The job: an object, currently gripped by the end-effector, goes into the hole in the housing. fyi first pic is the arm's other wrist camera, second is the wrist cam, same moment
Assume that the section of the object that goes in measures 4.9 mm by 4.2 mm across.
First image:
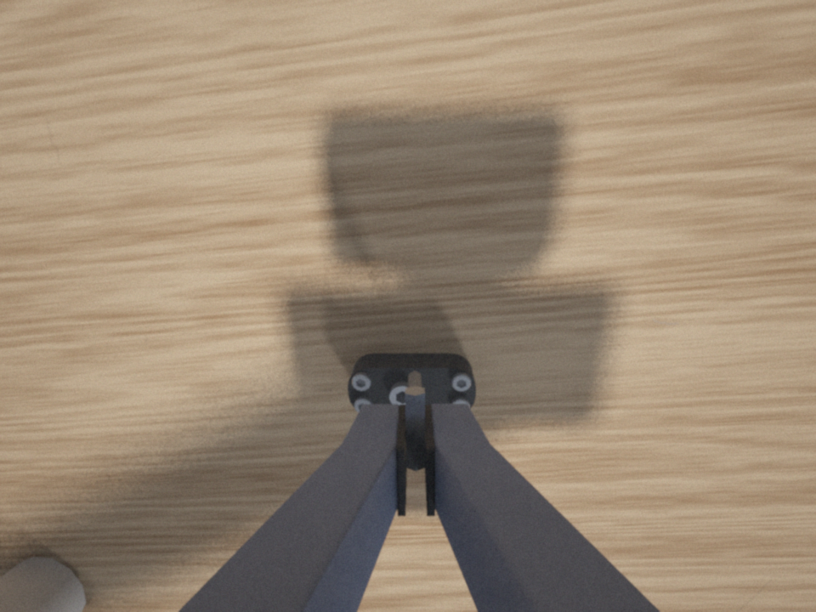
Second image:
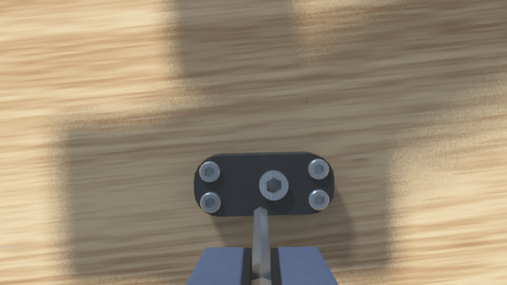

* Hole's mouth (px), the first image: (402, 397)
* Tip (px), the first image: (414, 377)
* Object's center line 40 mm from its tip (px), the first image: (415, 443)
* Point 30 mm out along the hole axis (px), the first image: (396, 461)
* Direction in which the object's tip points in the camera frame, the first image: [0.01, -0.20, 0.98]
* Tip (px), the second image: (260, 213)
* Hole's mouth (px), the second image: (273, 185)
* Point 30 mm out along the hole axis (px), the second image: (282, 205)
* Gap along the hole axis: 0.4 mm
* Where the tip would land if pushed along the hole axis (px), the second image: (260, 213)
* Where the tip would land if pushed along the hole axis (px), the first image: (414, 376)
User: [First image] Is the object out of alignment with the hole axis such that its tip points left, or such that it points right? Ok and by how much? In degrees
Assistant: Left, 1.2°
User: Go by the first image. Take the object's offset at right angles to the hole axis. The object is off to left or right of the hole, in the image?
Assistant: Right
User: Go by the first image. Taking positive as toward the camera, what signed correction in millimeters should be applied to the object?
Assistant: -9.2 mm
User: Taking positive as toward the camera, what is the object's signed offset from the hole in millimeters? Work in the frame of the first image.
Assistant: +9.2 mm
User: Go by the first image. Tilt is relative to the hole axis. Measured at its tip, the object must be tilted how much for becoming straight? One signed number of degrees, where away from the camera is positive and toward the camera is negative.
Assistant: -9.1°
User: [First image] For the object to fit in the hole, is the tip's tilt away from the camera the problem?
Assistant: Yes
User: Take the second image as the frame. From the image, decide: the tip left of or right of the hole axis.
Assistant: Left
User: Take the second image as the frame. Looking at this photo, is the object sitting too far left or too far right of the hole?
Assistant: It's sitting too far left.
